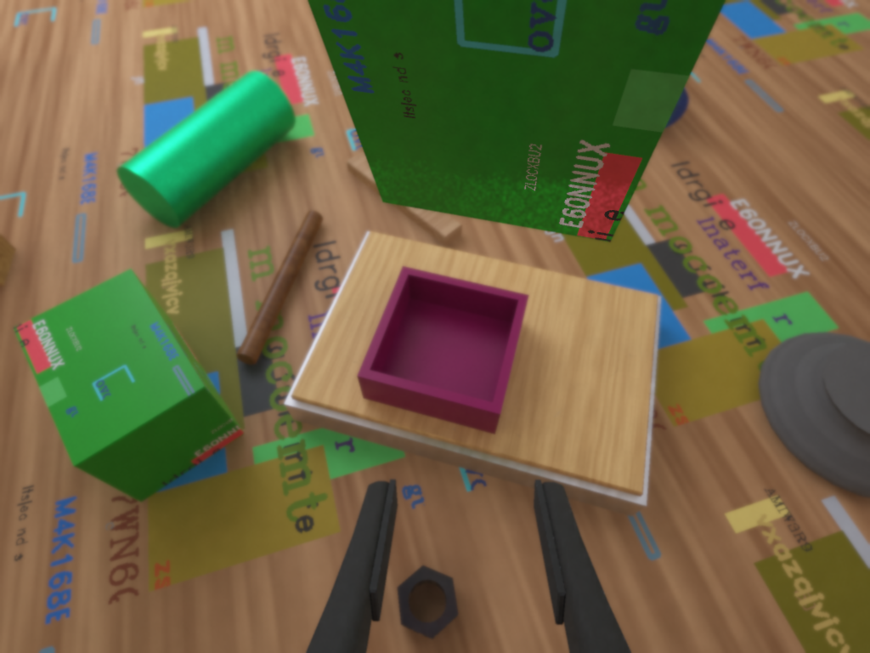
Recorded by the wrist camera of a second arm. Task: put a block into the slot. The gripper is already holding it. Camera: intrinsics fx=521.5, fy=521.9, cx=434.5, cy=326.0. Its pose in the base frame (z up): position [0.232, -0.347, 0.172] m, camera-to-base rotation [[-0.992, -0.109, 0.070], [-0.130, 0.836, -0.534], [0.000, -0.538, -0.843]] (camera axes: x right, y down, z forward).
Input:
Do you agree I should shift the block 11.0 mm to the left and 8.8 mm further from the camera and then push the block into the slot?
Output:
Not yet. Swing the block's top 4 degrees to the right and 15 degrees further from the camera, pivoting on its lower end. Then make that move, and slide it straight in.

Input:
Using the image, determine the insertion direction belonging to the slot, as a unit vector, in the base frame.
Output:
[0.00, 0.00, -1.00]

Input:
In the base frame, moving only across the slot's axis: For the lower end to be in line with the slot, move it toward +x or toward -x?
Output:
+x

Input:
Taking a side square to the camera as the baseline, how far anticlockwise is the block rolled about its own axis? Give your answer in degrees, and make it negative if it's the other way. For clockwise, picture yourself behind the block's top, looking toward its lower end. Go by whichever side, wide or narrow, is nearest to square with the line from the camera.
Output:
-8

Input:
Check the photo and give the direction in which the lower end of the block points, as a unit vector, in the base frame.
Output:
[-0.07, -0.27, -0.96]

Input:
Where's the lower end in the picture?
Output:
(515, 127)

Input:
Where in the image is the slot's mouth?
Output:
(447, 333)

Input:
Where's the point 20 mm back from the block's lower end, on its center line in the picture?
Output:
(522, 28)

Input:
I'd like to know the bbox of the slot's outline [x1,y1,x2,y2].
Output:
[369, 274, 518, 402]

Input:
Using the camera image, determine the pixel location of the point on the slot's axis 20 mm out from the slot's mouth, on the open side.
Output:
(448, 296)

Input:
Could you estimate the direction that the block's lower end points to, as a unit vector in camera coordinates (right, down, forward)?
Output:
[0.10, 0.30, 0.95]

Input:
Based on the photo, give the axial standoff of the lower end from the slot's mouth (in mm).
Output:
82.7 mm

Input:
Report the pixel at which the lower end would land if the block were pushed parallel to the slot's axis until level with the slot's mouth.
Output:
(480, 361)
